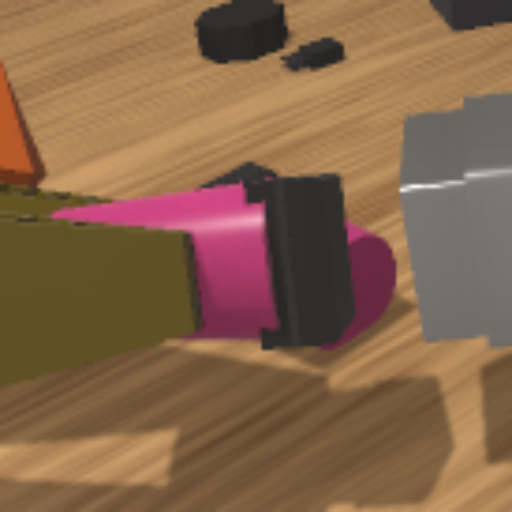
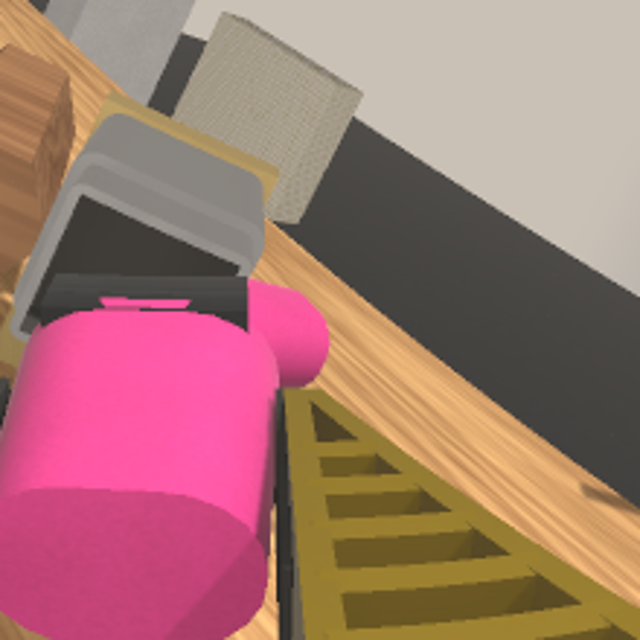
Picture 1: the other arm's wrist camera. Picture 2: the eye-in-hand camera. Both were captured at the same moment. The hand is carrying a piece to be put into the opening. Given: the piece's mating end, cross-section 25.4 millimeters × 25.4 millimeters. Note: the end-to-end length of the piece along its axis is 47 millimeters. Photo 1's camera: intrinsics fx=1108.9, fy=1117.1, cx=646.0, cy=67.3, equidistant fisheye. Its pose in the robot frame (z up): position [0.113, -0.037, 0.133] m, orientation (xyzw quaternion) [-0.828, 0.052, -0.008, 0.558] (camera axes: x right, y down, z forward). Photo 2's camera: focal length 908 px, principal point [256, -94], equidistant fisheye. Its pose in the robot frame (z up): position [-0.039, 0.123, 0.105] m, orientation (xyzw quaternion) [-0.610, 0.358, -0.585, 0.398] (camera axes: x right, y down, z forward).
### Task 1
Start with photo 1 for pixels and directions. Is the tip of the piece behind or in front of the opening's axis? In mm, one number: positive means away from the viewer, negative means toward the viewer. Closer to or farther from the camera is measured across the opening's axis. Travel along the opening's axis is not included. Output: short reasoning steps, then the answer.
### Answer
Photo 1: tip at [340, 252], opening at [414, 226]
Photo 2: tip at [154, 355], opening at [126, 301]
Let g be the gap along the axis, d the offset away from photo 1's camera, and s the offset downward in photo 1
s ≈ 3.1 mm
In photo 1 it looks 12.5 mm out along the axis: 1.0 g - 0.09 d = 12.5
In photo 2 it looks 5.9 mm across the axis (right is positive): -0.92 d + 0.38 s = 5.9
Solving: g = 12.0 mm, d = -5.1 mm
So: -5.1

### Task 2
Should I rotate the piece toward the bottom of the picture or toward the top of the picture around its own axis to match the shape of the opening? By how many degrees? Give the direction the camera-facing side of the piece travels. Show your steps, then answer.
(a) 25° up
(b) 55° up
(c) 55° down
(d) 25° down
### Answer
Across its tip, its midline runs from [332, 177] to [348, 326]
Matched to the opening, that would run from [329, 186] to [351, 314]
So it's rolled about 25° toward the top of the picture
So: d

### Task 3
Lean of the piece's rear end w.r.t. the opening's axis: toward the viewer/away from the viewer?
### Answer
toward

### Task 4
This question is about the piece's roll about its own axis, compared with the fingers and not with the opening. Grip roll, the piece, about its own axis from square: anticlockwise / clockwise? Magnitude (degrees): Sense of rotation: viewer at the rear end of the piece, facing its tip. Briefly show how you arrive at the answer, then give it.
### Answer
Across its tip, its midline runs from [332, 177] to [348, 326]
Square in the fingers, that would run from [332, 177] to [348, 326]
So it's rolled about 0°
So: 0°
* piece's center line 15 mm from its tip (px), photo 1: [250, 260]
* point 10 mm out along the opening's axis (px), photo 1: [355, 232]
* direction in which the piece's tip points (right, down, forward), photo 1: [0.98, -0.09, 0.16]
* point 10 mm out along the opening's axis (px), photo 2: [117, 330]
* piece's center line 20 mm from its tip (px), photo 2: [141, 430]
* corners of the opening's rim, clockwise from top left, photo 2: [81, 193], [241, 266], [171, 398], [18, 329]
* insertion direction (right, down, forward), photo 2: [0.00, 0.00, 1.00]
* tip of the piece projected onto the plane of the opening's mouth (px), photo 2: [163, 318]
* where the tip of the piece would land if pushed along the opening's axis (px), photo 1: [413, 245]
